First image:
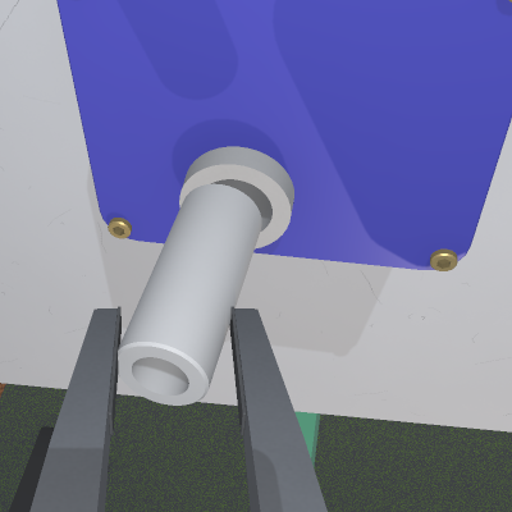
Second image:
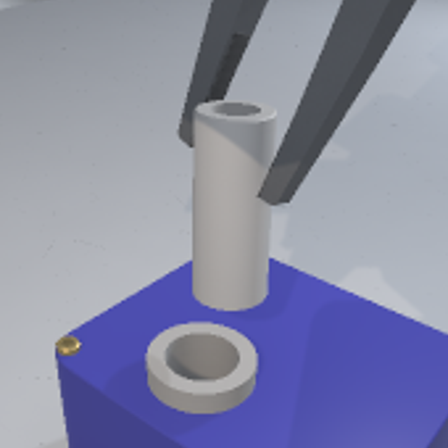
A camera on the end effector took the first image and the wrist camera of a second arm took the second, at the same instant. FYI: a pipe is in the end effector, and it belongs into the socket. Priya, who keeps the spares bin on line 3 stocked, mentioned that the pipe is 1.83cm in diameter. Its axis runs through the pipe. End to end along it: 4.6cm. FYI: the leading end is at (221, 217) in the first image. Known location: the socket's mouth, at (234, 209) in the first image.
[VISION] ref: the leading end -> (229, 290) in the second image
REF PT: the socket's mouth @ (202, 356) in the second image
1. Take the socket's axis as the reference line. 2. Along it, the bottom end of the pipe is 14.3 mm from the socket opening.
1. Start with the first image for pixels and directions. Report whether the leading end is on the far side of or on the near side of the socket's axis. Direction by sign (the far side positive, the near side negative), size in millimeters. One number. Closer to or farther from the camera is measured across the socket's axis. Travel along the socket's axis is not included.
-10.1
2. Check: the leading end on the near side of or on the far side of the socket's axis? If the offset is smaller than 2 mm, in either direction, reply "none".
Near side
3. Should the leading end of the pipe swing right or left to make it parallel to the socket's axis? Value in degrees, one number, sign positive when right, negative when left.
-4
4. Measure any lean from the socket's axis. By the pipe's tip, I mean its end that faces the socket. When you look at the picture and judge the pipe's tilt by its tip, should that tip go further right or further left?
The tip should go further left.
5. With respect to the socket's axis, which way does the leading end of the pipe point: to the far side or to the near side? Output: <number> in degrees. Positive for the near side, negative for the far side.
-1
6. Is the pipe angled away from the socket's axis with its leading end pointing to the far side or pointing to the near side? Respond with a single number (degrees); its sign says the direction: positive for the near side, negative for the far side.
-1
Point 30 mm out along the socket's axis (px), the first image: (211, 300)
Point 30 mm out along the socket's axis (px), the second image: (206, 253)
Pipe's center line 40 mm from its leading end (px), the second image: (234, 134)
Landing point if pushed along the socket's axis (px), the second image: (226, 336)
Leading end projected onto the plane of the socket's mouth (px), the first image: (232, 175)
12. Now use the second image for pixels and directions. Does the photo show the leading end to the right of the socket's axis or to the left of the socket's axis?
Right
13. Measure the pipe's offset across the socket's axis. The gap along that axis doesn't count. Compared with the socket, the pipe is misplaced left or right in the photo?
Right
